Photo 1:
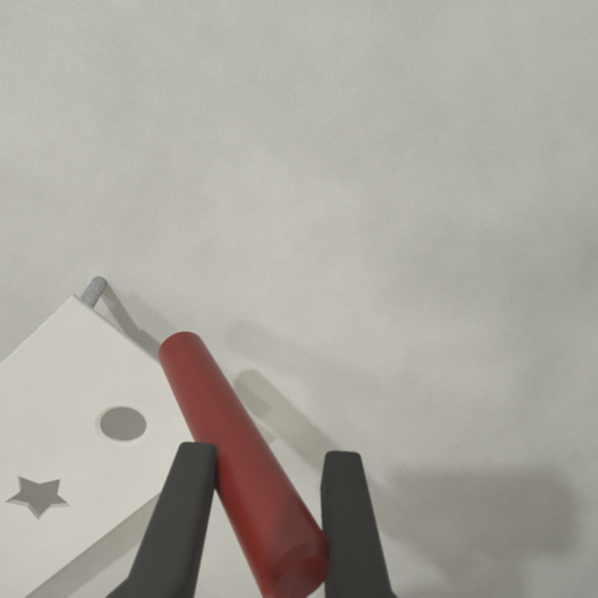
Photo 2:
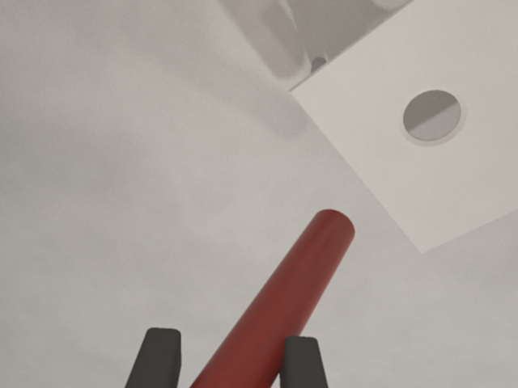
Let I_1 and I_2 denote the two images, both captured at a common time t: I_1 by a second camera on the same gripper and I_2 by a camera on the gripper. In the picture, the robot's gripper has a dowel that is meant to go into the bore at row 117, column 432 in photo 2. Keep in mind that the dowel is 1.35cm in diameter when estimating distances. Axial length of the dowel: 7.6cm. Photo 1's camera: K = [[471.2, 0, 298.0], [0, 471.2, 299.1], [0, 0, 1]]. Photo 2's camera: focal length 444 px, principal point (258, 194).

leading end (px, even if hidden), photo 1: (180, 349)
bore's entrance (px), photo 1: (122, 426)
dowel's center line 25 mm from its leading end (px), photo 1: (206, 398)
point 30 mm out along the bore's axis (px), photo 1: (99, 500)
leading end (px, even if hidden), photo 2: (334, 225)
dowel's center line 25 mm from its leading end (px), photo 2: (302, 276)
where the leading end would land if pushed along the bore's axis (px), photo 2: (334, 210)
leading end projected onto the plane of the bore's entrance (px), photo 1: (183, 335)

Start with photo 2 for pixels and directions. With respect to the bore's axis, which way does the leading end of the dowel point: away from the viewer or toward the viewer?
away

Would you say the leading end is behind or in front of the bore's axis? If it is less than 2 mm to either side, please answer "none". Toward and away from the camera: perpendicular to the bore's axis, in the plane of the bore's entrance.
behind

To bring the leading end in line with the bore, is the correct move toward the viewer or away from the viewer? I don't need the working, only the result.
toward

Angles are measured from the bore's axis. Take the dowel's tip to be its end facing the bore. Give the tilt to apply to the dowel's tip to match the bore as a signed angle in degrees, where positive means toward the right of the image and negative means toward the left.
-19°

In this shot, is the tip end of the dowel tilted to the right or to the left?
It's tilted to the right.

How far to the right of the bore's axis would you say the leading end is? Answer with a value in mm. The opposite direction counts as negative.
-31.5

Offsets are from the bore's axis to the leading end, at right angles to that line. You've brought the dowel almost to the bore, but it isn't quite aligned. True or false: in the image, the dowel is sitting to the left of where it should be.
True

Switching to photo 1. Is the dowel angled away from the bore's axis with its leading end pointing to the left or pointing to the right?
left

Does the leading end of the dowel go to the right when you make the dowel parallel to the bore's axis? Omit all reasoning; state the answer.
yes
